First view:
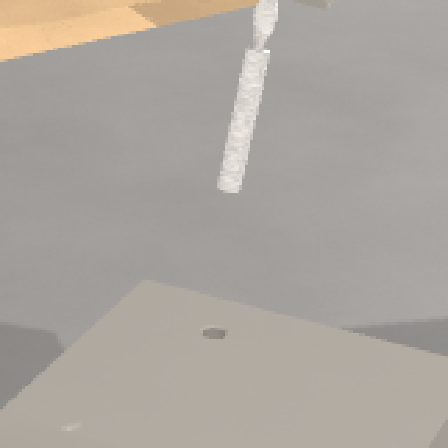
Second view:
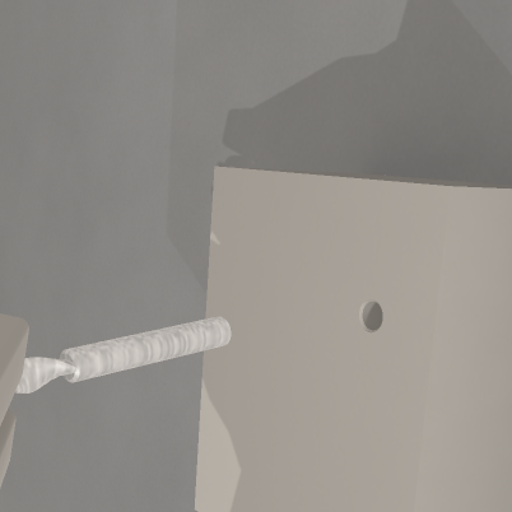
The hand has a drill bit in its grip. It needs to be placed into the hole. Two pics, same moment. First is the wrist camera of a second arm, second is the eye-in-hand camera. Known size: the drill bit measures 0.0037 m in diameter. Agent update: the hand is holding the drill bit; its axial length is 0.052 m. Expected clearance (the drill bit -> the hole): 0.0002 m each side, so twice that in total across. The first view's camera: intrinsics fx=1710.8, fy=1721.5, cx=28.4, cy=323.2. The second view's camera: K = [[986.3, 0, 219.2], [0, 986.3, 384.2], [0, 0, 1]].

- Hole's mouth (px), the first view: (214, 332)
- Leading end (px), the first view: (228, 190)
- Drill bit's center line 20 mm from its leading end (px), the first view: (254, 68)
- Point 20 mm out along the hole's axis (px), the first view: (221, 222)
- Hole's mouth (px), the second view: (370, 316)
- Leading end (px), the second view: (222, 330)
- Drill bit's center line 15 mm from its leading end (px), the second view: (127, 352)
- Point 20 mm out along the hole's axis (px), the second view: (256, 323)
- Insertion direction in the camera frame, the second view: [0.81, -0.09, 0.58]
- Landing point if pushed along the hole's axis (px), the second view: (372, 320)
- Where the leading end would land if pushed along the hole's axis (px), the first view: (217, 332)

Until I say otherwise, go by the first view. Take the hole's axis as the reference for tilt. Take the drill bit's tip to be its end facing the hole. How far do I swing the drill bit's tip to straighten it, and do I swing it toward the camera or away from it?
6°, away from the camera

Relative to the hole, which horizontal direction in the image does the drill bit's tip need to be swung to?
Right

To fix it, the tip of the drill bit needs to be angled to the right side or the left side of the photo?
It needs to be angled to the right side.

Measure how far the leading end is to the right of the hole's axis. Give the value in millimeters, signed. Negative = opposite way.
0.6

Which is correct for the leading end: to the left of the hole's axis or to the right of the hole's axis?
Right
